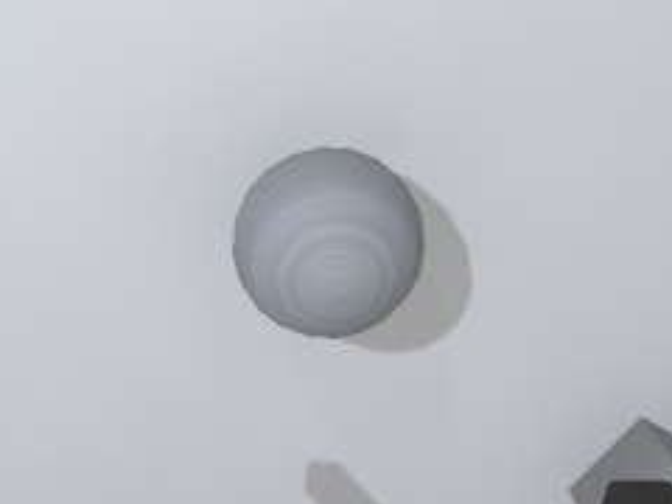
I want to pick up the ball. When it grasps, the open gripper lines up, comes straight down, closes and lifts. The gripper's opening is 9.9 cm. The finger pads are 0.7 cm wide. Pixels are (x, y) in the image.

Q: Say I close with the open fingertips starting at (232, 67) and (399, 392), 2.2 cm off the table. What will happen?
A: It's held firmly, and lifts cleanly.
